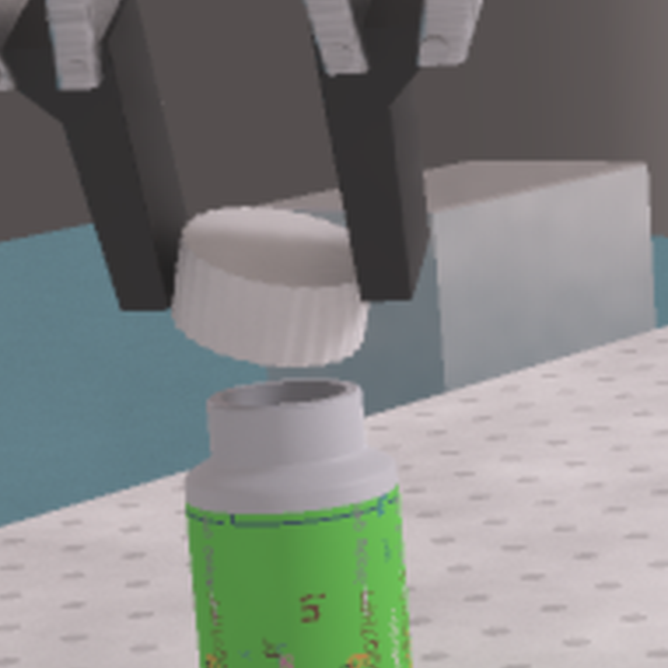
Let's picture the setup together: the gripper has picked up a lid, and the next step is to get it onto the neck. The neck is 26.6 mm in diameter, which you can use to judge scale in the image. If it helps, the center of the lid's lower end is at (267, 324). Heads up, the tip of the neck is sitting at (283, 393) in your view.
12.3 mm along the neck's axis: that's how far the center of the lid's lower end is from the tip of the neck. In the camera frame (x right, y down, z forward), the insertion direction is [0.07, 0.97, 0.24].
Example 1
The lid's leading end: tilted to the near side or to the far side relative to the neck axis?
far side

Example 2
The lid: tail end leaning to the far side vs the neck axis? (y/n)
no

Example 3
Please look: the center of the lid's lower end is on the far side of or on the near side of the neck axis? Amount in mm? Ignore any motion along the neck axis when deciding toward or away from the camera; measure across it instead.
Unclear from this view: somewhere between 6.0 mm to the near side and 9.0 mm to the far side. A closer look or another angle would help.
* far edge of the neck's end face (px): (282, 380)
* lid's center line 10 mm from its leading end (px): (275, 270)
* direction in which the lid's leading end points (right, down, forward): [-0.16, 0.86, 0.48]
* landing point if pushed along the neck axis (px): (273, 395)
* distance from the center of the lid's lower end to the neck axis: 2.6 mm
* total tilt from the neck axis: 20.2 degrees
